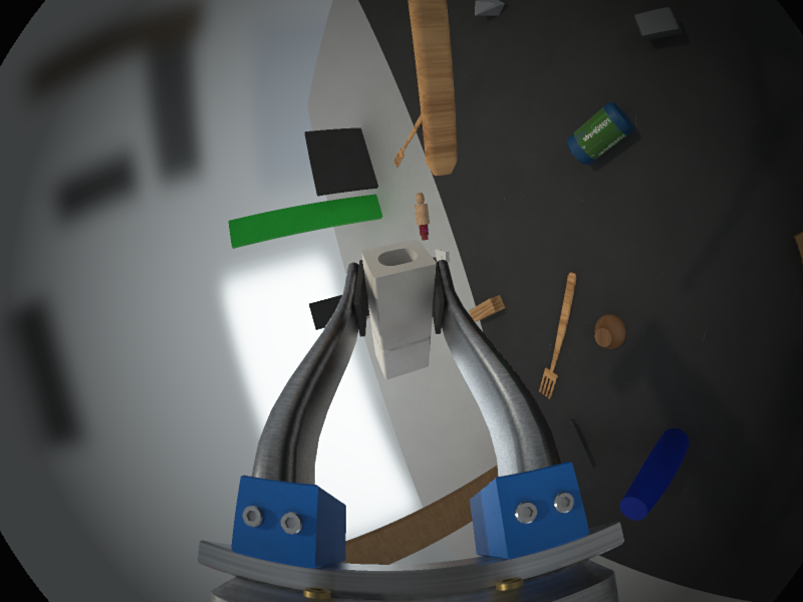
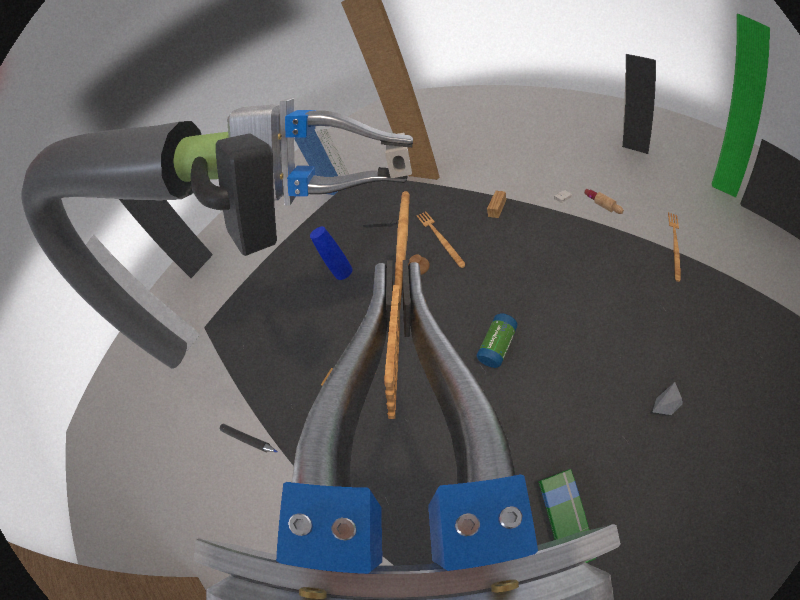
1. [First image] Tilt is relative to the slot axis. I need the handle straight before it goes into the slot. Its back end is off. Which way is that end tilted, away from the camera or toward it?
Toward the camera.

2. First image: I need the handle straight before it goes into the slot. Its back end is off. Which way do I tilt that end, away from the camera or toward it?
Away from the camera.

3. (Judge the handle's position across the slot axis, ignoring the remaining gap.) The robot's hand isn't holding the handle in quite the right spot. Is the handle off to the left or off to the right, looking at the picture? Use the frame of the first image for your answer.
It's off to the right.

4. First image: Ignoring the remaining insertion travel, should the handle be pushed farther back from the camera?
No.

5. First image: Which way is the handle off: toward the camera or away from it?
Away from the camera, 7.3 mm.

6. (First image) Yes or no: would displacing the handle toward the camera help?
Yes

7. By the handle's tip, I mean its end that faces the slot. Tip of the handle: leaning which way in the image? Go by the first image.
Right

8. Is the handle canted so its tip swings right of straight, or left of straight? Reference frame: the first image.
Right

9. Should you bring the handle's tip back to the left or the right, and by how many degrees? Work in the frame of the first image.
The left, 6°

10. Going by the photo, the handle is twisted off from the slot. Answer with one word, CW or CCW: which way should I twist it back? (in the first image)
CCW

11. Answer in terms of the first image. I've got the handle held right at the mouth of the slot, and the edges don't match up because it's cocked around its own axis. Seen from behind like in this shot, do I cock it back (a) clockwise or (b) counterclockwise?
b
